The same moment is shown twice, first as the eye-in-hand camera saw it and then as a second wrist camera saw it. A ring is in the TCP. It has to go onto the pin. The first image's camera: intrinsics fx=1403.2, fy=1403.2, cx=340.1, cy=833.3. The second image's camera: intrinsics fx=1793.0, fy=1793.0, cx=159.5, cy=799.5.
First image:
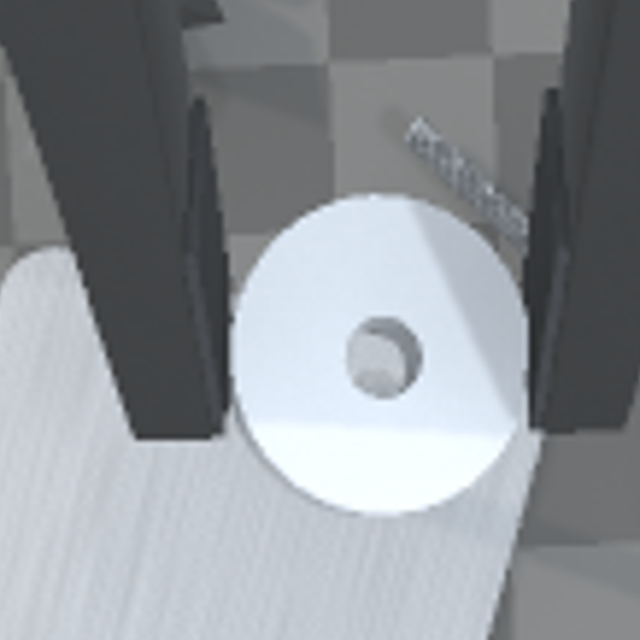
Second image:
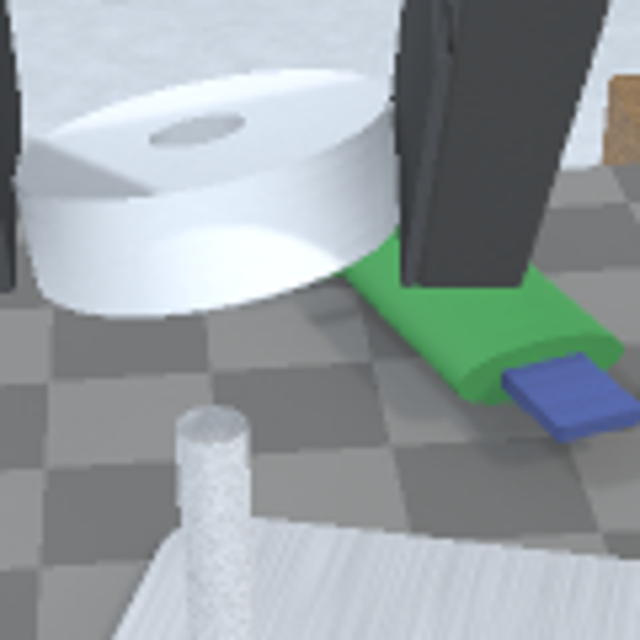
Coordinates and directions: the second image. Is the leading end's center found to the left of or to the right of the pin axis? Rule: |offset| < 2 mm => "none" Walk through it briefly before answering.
Leading end at (217, 243), pin at (211, 424)
Gap along the axis ≈ 17.3 mm
Pushed straight on, it lands at (225, 418)
Its miss has a component of 13.9 px right
Scale that way ≈ 10.68 px/mm
Offset = 13.9 / 10.68 = 1.3 mm
=> none
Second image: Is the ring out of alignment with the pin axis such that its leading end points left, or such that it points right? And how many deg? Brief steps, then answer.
Leading end at (217, 243)
10 mm back along its center line: (196, 128)
If it were straight, that would be at (213, 130)
The difference has a component of 16.2 px left
At about 11.92 px/mm, that's 16.2 / 11.92 = 1.4 mm
Its upper end leans asin(1.4 / 10) = 8° that way, so its leading end points right
=> right, 8°
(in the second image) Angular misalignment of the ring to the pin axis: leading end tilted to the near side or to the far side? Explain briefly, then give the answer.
If it were straight, the ring would be seen about 65° from end-on
It's seen about 72° from end-on
Its upper end leans 72 - 65 = 7° to the far side, so its leading end points to the near side
=> near side
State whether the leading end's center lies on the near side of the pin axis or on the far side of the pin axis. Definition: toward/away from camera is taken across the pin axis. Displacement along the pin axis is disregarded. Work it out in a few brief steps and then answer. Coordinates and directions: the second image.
The second image: leading end at (217, 243), pin at (211, 424)
The first image: leading end at (368, 370), pin at (374, 396)
Let g be the gap along the axis, d the offset away from the second image's camera, and s the offset to the right in the second image
s ≈ 1.3 mm
In the second image it looks 15.4 mm out along the axis: 0.86 g + 0.51 d = 15.4
In the first image it looks 2.7 mm out along the axis: 0.23 g - 0.96 d - 0.15 s = 2.7
Solving: g = 17.2 mm, d = 1.1 mm
=> far side
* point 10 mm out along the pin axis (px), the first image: (377, 376)
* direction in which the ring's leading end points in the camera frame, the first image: [-0.15, -0.19, 0.97]
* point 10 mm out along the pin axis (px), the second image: (206, 326)
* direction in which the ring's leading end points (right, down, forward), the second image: [0.20, 0.80, 0.57]
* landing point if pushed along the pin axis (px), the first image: (364, 405)
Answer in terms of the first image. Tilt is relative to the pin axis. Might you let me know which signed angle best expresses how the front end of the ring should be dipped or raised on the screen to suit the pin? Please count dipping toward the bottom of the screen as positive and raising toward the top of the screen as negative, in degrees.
+7°
